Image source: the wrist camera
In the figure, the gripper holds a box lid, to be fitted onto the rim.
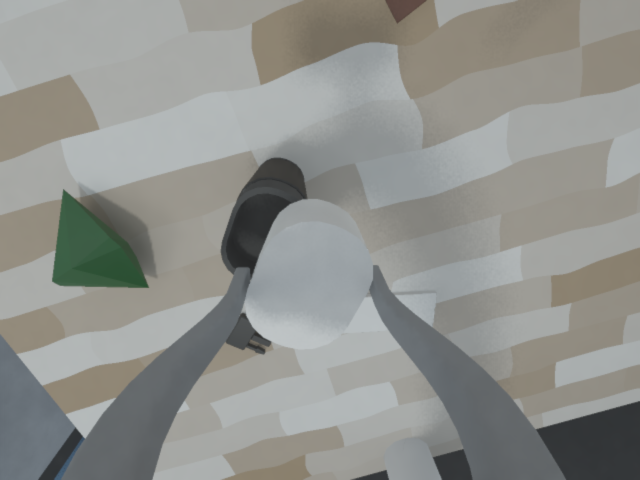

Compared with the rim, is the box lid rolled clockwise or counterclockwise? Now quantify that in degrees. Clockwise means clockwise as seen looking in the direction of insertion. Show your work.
Across its leading end, its midline runs from (266, 238) to (348, 271)
Matched to the rim, that would run from (265, 240) to (348, 270)
So it's rolled about 2° clockwise
Answer: Clockwise, 2 degrees
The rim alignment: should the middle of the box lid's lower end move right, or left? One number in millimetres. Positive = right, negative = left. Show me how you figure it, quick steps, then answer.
Leading end at (308, 255), rim at (264, 238)
Gap along the axis ≈ 1.2 mm
Pushed straight on, it lands at (308, 254)
Its miss has a component of 44.6 px right
Scale that way ≈ 2.31 px/mm
Offset = 44.6 / 2.31 = 19.3 mm
Answer: -19.3
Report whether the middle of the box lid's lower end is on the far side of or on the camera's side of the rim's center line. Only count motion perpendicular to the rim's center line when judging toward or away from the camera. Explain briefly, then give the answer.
Leading end at (308, 255), rim at (264, 238)
Gap along the axis ≈ 1.2 mm
Pushed straight on, it lands at (308, 254)
Its miss has a component of 13.0 px away from the camera
Scale that way ≈ 2.14 px/mm
Offset = 13.0 / 2.14 = 6.1 mm
Answer: Far side
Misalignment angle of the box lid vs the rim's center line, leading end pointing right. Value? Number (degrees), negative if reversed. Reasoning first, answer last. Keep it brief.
Leading end at (308, 255)
30 mm back along its center line: (308, 290)
If it were straight, that would be at (311, 289)
The difference has a component of 3.5 px left
At about 2.86 px/mm, that's 3.5 / 2.86 = 1.2 mm
Its back end leans asin(1.2 / 30) = 2° that way, so its leading end points right
Answer: 2
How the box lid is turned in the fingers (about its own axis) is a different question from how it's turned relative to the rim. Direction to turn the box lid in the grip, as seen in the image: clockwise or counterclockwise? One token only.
counterclockwise
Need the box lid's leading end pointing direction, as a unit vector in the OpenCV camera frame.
[-0.03, -0.36, 0.93]
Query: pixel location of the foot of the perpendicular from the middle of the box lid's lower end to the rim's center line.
(264, 239)
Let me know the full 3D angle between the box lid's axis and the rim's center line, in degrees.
3 degrees
